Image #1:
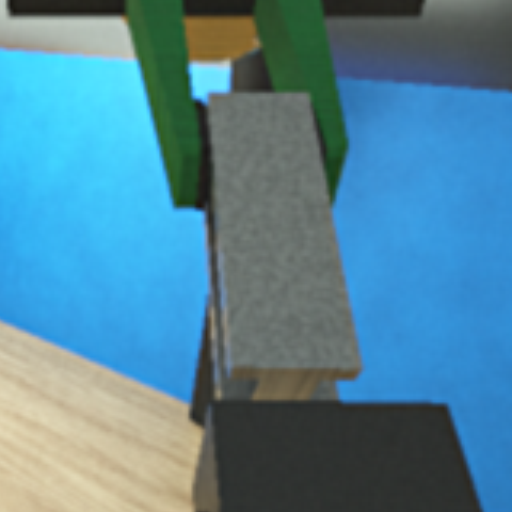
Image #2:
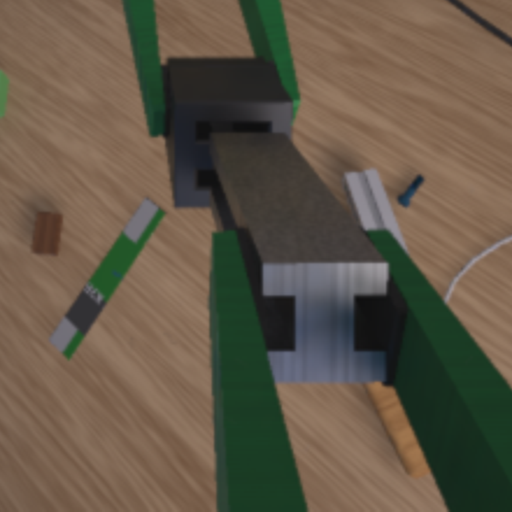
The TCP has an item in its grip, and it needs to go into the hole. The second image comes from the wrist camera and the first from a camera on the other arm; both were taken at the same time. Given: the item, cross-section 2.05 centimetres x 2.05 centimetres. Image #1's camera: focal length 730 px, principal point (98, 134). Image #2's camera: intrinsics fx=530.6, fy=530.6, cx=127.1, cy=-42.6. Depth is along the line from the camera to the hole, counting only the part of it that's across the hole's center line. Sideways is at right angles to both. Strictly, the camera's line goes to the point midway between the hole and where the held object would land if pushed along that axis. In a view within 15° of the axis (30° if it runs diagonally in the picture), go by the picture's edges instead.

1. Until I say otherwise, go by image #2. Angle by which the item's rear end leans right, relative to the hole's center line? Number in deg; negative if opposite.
3
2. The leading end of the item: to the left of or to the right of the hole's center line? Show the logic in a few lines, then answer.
Leading end at (247, 169), hole at (232, 156)
Gap along the axis ≈ 9.0 mm
Pushed straight in, it lands at (240, 151)
Its miss has a component of 8.5 px right
Scale that way ≈ 3.45 px/mm
Offset = 8.5 / 3.45 = 2.5 mm
=> Right
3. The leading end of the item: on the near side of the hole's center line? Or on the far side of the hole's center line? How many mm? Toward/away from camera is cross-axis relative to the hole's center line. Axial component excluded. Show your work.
Image #2: leading end at (247, 169), hole at (232, 156)
Image #1: leading end at (285, 389), hole at (306, 448)
Let g be the gap along the axis, d the offset away from image #2's camera, and s the offset to the right in image #2
s ≈ 2.5 mm
In image #2 it looks 4.3 mm out along the axis: 0.54 g + 0.84 d - 0.01 s = 4.3
In image #1 it looks 9.1 mm out along the axis: 0.93 g - 0.31 d + 0.21 s = 9.1
Solving: g = 9.0 mm, d = -0.6 mm
=> Near side, 0.6 mm
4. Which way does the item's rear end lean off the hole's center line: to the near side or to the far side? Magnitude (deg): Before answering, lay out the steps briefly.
Leading end at (247, 169)
50 mm back along its center line: (309, 294)
If it were straight, that would be at (309, 328)
The difference has a component of 30.5 px to the near side
At about 4.77 px/mm, that's 30.5 / 4.77 = 6.4 mm
Its rear end leans asin(6.4 / 50) = 7° that way, so its leading end points to the far side
=> Near side, 7°
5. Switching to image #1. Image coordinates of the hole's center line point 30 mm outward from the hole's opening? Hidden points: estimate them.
(277, 288)
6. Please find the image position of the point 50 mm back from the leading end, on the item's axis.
(253, 149)
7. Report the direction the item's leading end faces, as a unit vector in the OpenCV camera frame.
[-0.02, 0.79, -0.61]
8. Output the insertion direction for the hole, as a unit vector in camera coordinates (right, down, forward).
[-0.03, 0.70, -0.71]
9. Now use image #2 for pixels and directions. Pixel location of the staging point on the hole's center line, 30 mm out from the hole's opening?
(258, 226)
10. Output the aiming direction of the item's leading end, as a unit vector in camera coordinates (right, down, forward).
[0.00, -0.05, 1.00]
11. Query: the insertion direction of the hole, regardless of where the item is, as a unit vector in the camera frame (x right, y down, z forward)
[0.00, -0.18, 0.98]
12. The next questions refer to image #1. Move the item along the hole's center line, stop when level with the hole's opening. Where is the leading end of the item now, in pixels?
(294, 444)
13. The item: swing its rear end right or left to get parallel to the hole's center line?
Left
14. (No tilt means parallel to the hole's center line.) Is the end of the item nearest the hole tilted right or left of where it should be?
left
